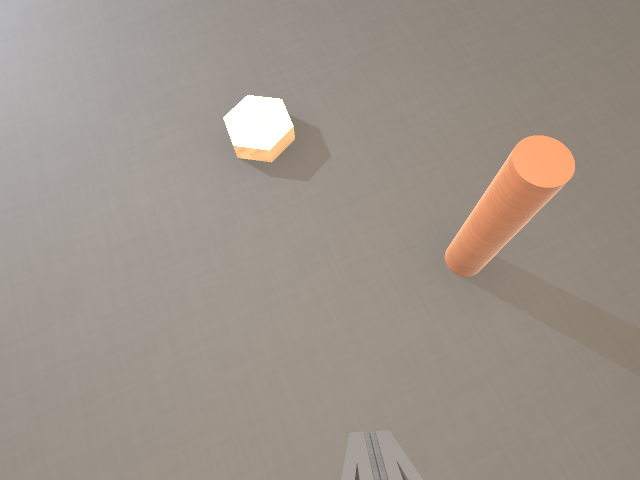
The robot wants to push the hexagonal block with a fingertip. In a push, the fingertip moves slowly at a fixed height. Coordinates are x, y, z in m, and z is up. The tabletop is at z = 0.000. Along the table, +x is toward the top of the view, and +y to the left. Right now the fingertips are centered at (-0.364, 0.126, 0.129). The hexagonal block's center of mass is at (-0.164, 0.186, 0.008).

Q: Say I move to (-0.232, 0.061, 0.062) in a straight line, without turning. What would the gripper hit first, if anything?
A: The cylinder
